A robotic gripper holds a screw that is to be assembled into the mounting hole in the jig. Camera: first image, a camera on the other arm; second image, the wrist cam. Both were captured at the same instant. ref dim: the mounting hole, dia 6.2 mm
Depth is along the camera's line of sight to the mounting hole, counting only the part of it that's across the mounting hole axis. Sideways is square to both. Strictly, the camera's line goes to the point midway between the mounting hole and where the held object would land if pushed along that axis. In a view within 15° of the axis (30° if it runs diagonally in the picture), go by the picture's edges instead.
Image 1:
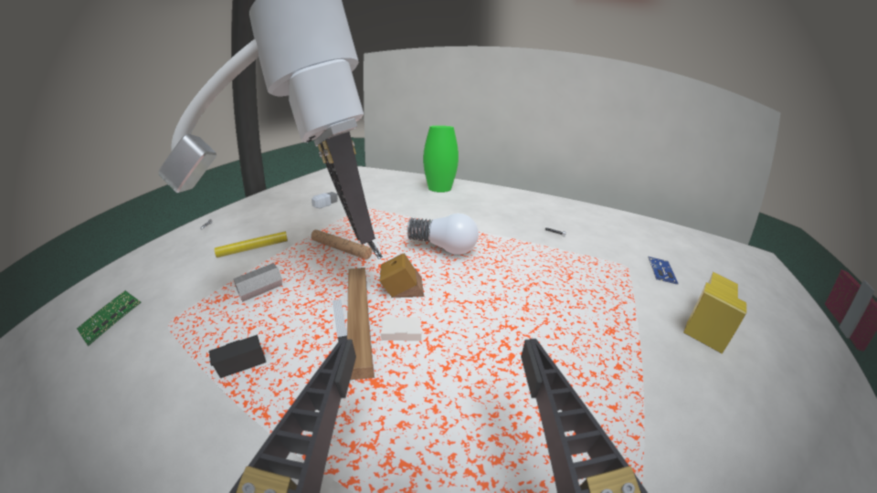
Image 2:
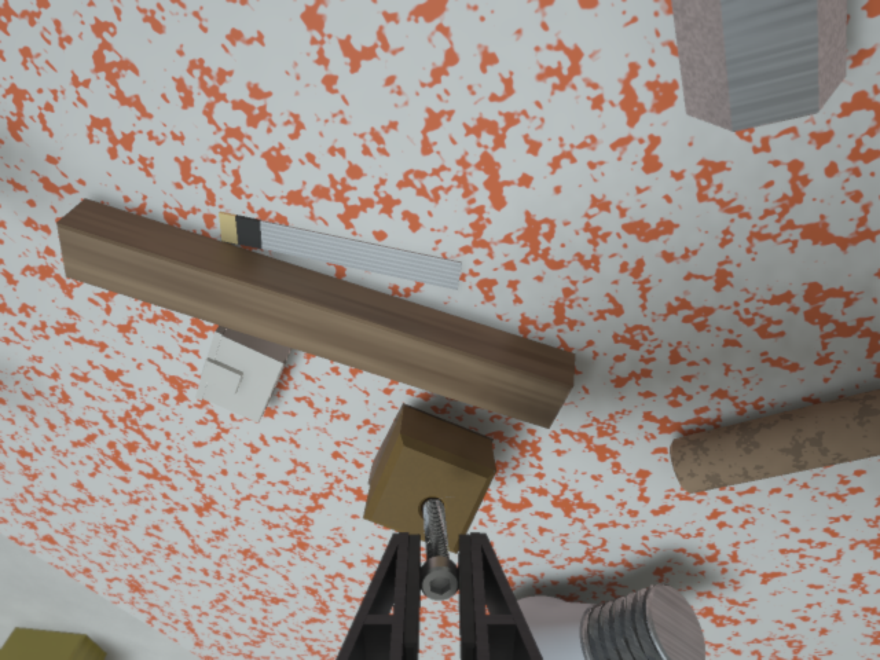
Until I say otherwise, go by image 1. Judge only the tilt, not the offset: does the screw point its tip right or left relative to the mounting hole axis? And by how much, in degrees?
1° left
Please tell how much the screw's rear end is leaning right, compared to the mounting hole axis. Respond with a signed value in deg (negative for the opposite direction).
1
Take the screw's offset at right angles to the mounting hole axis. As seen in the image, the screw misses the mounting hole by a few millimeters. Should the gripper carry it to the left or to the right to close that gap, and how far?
To the right, 6.5 mm
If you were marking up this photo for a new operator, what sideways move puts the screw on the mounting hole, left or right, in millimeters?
Right, 6.5 mm
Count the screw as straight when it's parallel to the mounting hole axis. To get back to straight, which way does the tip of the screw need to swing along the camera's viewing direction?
Away from the camera
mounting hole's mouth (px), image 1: x=393, y=262
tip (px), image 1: x=380, y=257
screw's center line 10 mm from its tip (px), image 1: x=374, y=248
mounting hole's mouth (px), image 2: x=432, y=509
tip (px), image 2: x=433, y=507
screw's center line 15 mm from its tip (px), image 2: x=436, y=544
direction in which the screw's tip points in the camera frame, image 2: [-0.05, -0.25, 0.97]
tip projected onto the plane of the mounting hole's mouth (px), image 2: x=434, y=485
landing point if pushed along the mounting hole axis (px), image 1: x=387, y=267
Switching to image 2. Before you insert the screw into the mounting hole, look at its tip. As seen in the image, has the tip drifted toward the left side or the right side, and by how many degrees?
The left side, 3 degrees
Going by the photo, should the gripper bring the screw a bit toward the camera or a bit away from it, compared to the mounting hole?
A bit away from the camera, 6.5 mm.
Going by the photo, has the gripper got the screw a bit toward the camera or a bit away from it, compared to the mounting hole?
A bit toward the camera, 6.5 mm.
